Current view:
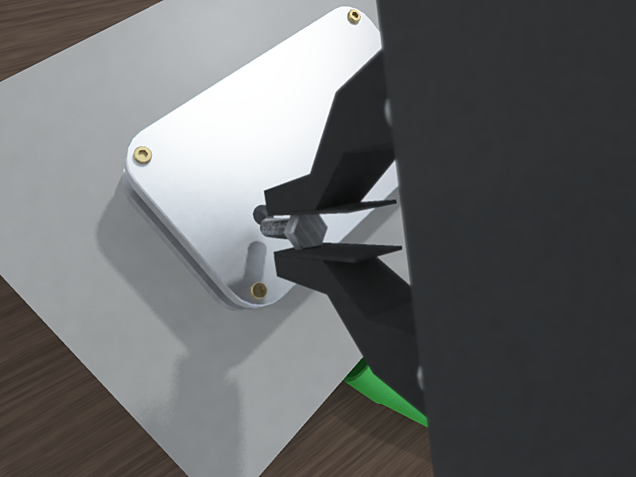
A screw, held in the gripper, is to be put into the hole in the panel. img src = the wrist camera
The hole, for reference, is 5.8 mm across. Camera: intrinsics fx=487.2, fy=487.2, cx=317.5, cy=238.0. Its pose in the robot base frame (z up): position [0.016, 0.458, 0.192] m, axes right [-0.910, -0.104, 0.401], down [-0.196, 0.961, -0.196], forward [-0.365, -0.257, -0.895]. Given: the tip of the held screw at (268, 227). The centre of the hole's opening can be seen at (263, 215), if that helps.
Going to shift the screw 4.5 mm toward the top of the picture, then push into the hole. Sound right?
Not yet. Swing the screw's rear end 4° to the left and 13° toward the top of the picture, pivoting on its tip. Then make that move, and push it straight in.
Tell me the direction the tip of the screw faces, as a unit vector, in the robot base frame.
[0.10, -0.22, -0.97]
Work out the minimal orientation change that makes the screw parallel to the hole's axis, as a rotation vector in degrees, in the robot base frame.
[13, 6, 0]
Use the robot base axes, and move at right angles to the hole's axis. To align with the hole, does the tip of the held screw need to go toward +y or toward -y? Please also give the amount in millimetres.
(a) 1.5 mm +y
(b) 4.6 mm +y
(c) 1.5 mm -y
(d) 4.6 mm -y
d
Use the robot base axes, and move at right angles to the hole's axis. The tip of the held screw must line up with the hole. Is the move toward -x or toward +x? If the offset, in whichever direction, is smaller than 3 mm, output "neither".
neither
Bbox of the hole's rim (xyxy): [252, 204, 274, 225]
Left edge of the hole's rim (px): (252, 214)
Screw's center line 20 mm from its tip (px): (302, 229)
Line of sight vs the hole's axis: 23°
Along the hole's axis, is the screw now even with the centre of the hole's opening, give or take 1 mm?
No
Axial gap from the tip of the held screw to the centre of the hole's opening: 5.4 mm
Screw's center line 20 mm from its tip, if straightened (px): (297, 207)
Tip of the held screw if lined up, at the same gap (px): (270, 210)
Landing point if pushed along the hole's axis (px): (262, 232)
